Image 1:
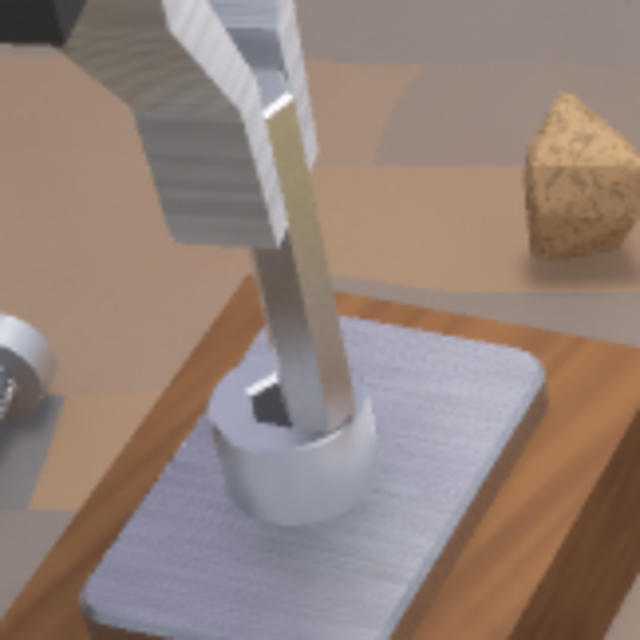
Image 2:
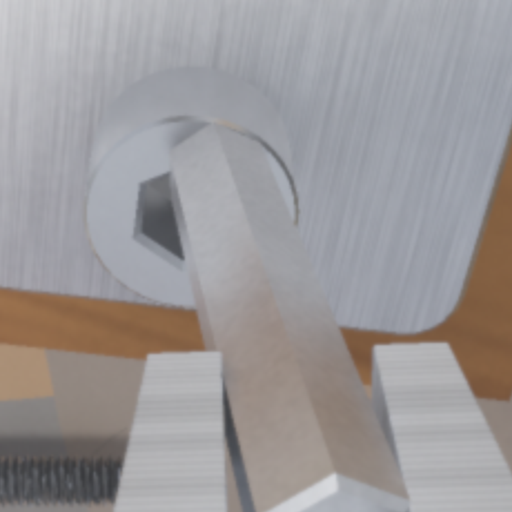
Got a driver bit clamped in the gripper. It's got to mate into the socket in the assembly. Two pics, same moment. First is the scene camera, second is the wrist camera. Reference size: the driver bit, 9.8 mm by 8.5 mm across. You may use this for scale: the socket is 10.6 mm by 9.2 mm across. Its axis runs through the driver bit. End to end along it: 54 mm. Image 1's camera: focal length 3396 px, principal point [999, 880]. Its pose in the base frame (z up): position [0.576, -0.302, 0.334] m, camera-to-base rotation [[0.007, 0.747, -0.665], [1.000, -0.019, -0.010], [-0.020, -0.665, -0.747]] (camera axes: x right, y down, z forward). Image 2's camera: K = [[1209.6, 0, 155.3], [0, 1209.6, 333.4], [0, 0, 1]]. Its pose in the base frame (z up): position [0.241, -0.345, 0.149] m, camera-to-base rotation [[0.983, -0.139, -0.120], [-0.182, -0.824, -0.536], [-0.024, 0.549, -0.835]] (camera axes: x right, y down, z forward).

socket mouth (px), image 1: [286, 398]
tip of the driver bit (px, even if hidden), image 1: [320, 409]
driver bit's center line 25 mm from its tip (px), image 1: [290, 271]
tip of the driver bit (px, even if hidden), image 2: [214, 169]
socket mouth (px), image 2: [190, 217]
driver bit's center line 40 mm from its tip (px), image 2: [290, 405]
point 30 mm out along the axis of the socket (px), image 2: [190, 403]
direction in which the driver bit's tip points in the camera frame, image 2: [-0.08, -0.50, 0.86]
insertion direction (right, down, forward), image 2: [0.02, -0.55, 0.84]
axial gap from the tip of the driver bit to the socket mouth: 0.6 mm
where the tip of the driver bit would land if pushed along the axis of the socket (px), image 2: [214, 166]
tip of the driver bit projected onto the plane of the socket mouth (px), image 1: [321, 413]
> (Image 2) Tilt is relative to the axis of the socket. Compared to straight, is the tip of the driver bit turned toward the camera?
No
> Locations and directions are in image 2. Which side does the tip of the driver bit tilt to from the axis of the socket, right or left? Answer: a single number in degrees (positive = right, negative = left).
-6.2
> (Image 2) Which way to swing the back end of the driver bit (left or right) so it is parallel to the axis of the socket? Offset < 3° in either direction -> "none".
left
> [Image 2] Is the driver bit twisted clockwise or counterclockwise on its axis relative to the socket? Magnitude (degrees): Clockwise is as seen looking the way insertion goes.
counterclockwise, 10.6°
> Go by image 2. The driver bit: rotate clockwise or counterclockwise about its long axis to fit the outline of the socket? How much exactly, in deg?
clockwise, 10.6°
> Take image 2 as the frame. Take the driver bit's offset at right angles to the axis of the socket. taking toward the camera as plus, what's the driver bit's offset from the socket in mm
+5.4 mm
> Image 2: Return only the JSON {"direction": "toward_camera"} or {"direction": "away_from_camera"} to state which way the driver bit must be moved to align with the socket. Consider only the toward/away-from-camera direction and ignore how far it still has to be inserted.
{"direction": "away_from_camera"}
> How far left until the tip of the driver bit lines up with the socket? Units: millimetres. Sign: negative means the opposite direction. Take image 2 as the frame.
+2.4
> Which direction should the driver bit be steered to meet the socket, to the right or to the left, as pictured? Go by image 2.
It should be steered to the left.
